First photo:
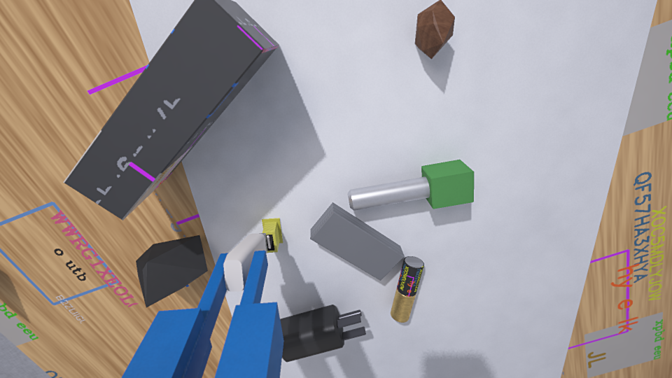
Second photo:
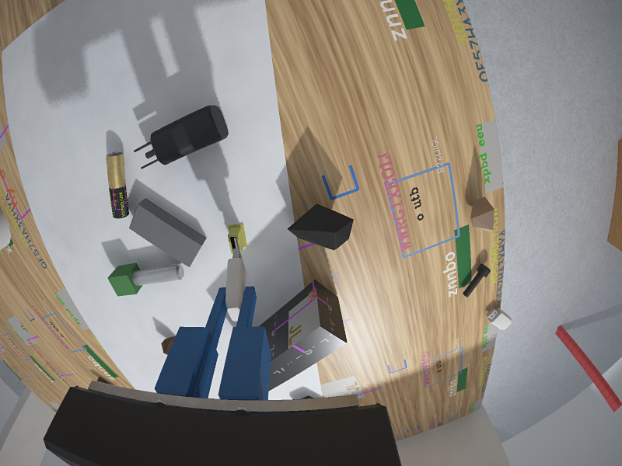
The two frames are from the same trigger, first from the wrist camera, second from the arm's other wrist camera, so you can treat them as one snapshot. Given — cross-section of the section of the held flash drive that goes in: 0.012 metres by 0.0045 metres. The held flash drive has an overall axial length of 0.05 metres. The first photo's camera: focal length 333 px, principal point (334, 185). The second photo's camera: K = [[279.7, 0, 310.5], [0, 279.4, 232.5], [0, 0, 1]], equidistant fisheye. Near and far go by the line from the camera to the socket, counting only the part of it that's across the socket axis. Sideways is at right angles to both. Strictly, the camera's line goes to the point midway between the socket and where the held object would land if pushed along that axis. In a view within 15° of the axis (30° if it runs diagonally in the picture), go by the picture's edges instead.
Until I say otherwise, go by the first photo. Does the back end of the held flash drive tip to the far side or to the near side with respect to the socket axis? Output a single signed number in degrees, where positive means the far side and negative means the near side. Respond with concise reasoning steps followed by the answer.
Leading end at (263, 242)
50 mm back along its center line: (233, 275)
If it were straight, that would be at (247, 302)
The difference has a component of 20.2 px to the near side
At about 1.66 px/mm, that's 20.2 / 1.66 = 12.2 mm
Its back end leans asin(12.2 / 50) = 14° that way, so its leading end points to the far side
So: -14
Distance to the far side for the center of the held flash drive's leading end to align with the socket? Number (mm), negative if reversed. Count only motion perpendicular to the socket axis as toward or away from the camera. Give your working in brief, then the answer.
The first photo: leading end at (263, 242), socket at (270, 242)
The second photo: leading end at (237, 254), socket at (234, 244)
Let g be the gap along the axis, d the offset away from the first photo's camera, and s the offset to the right in the first photo
s ≈ -4.2 mm
In the first photo it looks 0.7 mm out along the axis: 0.57 g + 0.82 d + 0.01 s = 0.7
In the second photo it looks 5.4 mm out along the axis: 0.51 g - 0.85 d + 0.15 s = 5.4
Solving: g = 6.2 mm, d = -3.4 mm
So: 3.4
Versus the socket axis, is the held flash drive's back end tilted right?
No
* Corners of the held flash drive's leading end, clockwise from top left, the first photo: (258, 233), (265, 232), (267, 251), (260, 252)
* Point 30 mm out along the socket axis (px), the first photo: (263, 273)
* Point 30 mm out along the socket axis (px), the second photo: (225, 266)
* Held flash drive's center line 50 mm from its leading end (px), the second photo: (236, 314)
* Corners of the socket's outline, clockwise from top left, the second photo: (229, 237), (236, 236), (239, 251), (232, 251)
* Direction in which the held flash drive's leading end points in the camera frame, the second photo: [-0.15, -0.67, 0.73]
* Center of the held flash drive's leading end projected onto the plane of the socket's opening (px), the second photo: (239, 249)
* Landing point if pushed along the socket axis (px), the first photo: (264, 236)
